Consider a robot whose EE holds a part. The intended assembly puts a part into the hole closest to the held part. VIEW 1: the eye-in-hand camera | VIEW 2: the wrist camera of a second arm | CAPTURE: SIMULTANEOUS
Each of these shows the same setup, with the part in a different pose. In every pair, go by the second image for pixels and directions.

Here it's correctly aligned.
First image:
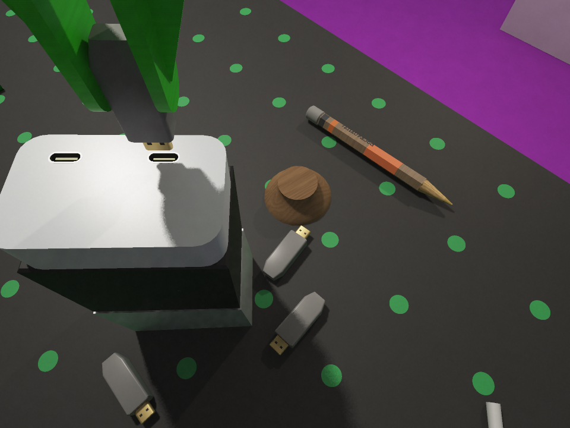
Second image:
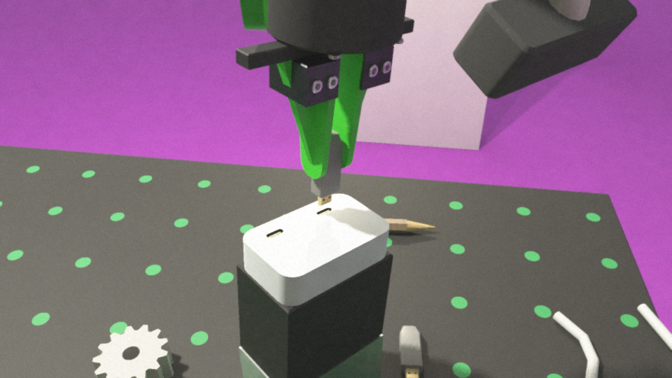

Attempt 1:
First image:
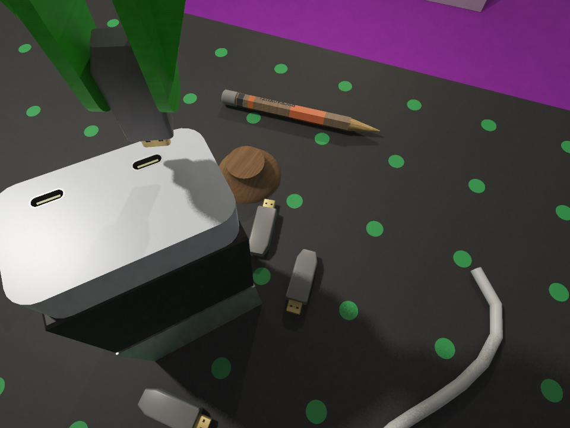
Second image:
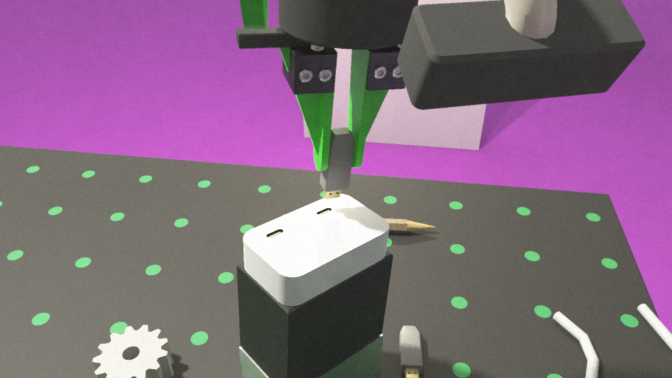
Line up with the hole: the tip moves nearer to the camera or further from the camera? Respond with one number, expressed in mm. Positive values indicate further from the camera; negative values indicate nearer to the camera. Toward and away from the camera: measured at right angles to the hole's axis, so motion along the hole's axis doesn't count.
-4

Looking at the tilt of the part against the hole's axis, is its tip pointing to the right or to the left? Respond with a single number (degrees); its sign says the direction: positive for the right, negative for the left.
-3

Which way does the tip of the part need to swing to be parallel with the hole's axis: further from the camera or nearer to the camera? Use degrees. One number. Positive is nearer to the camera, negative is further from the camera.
4

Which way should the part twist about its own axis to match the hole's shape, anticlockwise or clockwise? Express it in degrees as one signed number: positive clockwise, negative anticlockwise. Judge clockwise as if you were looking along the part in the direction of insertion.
-19

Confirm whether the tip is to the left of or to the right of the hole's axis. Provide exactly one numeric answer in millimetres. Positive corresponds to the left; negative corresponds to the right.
-4
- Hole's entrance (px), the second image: [324, 211]

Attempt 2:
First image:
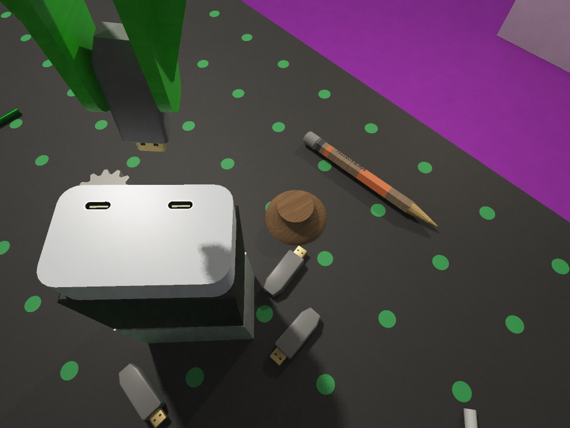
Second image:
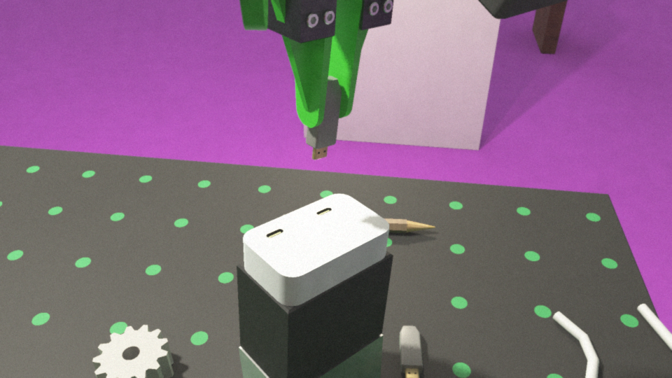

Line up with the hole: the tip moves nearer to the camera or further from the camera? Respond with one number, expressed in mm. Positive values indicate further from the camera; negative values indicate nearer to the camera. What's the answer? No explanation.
-1

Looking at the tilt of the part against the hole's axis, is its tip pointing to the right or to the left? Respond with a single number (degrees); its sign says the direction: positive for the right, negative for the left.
-3

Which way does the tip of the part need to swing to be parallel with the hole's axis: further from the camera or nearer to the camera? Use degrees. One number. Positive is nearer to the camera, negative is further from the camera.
-4

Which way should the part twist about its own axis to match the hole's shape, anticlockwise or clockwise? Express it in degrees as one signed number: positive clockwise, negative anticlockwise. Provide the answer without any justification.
0

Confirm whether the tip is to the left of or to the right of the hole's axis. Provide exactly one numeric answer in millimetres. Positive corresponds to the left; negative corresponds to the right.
4
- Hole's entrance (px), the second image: [324, 211]
